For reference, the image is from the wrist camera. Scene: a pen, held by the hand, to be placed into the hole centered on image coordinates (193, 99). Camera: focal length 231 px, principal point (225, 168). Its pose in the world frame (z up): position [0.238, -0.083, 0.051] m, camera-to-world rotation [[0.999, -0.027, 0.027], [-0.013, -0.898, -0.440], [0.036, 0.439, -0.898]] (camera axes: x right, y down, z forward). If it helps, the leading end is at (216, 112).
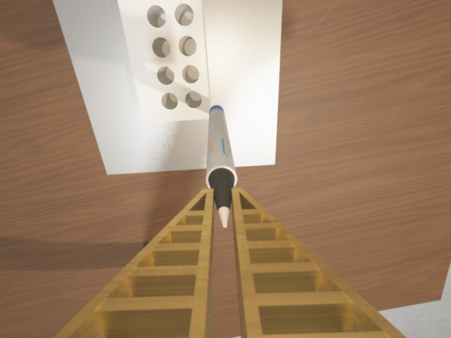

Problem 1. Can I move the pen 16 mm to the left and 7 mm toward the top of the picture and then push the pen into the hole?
Yes. It's already straight, so go ahead.

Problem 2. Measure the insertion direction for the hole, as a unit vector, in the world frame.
[0.00, 0.00, -1.00]

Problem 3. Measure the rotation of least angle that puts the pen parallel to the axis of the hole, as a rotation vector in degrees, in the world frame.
[-1, -1, 0]

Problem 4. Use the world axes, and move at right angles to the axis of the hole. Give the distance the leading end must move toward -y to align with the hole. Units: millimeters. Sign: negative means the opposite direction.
-7

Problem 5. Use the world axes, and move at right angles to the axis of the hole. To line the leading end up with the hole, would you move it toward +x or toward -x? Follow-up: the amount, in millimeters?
16 mm -x

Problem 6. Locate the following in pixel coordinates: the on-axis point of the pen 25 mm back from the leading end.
(217, 122)

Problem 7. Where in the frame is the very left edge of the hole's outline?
(185, 100)

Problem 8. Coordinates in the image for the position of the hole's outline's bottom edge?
(194, 108)

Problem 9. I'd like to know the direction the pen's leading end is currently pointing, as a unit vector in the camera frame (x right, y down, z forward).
[-0.05, -0.46, 0.89]

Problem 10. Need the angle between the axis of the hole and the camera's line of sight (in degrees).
11

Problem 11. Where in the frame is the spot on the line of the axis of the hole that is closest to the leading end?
(192, 101)

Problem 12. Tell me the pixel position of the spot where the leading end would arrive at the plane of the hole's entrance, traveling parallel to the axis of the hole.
(216, 109)

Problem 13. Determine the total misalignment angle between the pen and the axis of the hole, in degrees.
1
